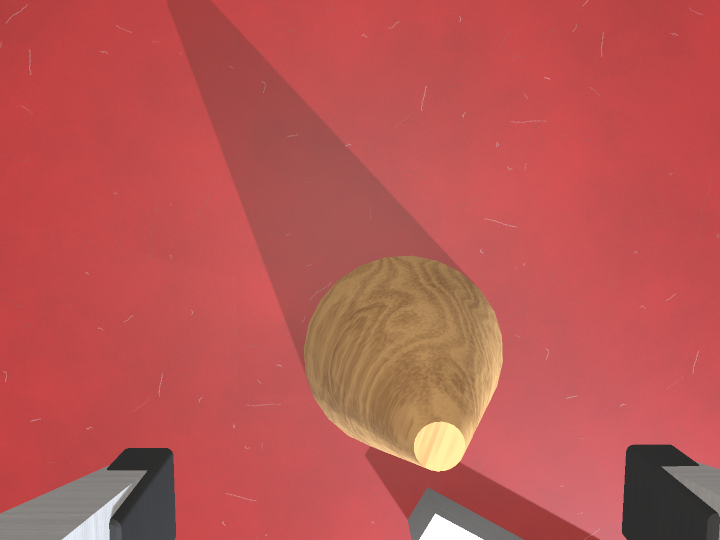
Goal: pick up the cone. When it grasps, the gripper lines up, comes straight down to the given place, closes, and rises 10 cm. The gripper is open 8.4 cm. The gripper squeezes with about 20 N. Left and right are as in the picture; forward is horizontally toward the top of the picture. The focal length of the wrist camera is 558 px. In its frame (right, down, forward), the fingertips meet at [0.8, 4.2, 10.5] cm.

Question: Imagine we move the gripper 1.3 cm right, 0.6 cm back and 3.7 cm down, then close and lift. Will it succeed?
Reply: Yes

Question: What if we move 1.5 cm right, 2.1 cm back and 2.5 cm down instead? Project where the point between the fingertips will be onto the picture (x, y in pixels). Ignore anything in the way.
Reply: [453, 524]

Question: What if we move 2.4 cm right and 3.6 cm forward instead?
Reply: [531, 303]

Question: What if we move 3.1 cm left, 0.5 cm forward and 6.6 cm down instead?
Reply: [277, 368]

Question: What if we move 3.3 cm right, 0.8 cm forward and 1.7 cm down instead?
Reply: [544, 415]

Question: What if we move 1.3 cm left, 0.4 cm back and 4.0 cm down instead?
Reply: [337, 432]

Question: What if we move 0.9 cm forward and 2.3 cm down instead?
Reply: [391, 404]
